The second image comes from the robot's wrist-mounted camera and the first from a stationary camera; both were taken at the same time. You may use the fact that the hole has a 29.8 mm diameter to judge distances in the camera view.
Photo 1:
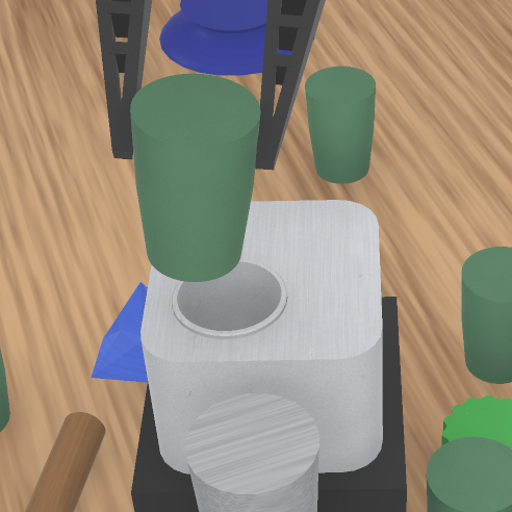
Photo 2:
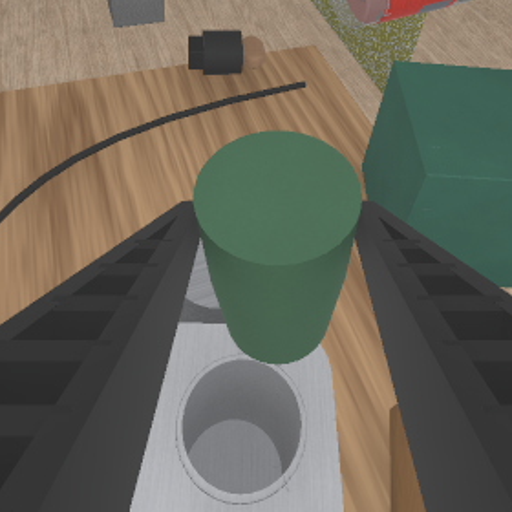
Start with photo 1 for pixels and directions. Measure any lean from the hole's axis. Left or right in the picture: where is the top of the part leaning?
Right

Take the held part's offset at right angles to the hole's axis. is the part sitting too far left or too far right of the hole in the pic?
too far left

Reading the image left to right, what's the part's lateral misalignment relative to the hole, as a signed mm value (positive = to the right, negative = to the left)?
-8.1 mm

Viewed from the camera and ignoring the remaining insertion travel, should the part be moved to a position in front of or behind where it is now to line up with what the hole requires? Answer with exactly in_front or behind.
behind
